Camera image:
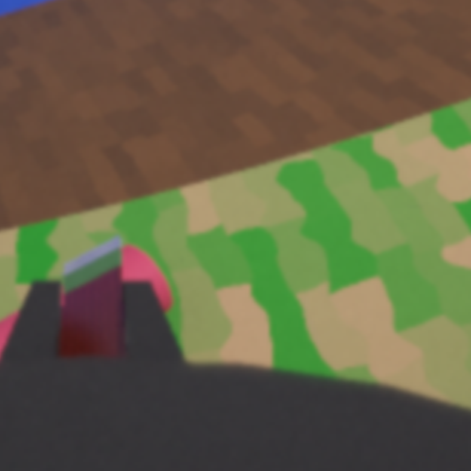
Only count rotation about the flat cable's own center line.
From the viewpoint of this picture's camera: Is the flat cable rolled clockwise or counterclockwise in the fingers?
counterclockwise

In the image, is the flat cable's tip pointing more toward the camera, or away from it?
away
